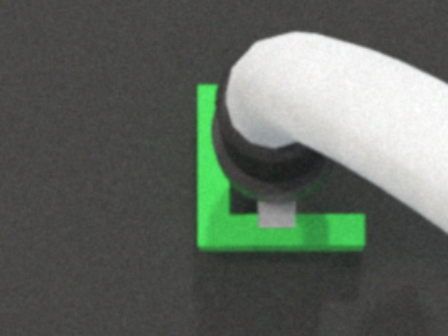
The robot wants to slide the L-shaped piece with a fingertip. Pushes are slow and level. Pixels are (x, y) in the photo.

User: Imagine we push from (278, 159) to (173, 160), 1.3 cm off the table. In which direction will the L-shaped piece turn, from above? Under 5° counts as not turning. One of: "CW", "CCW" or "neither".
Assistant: CCW
